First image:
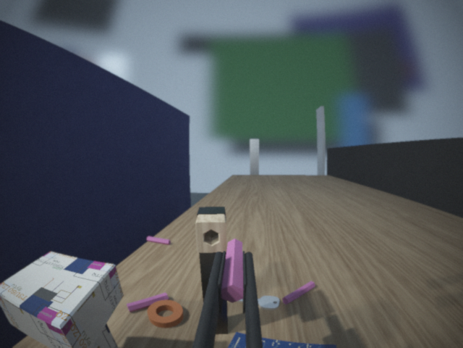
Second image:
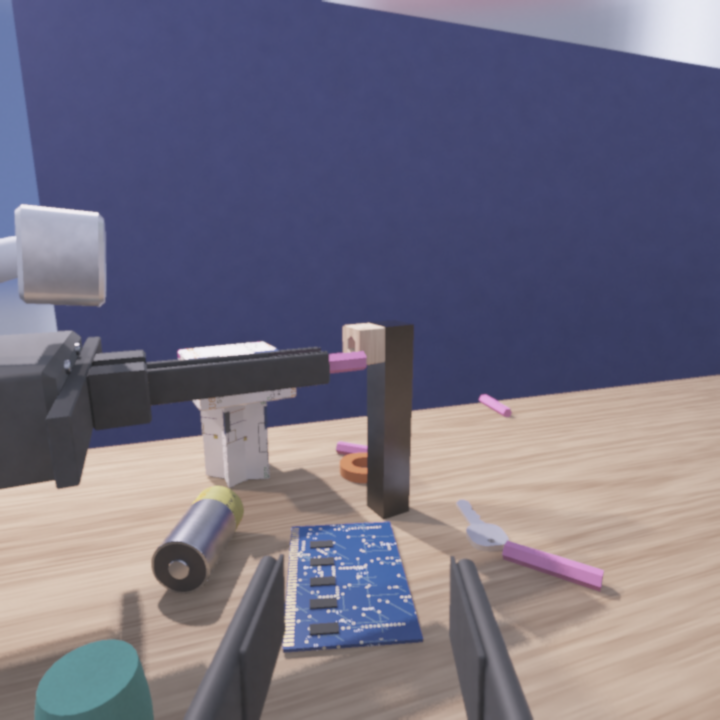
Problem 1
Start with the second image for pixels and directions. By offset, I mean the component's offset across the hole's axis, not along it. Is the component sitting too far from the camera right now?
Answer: No

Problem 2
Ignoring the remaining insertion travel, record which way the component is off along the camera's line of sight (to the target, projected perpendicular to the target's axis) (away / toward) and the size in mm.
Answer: Toward, 11 mm

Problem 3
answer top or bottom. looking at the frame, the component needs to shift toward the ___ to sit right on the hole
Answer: top

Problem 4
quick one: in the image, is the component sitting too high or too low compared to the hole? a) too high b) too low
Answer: b

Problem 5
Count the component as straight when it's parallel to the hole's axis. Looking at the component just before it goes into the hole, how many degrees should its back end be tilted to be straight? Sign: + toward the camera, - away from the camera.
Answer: +6°
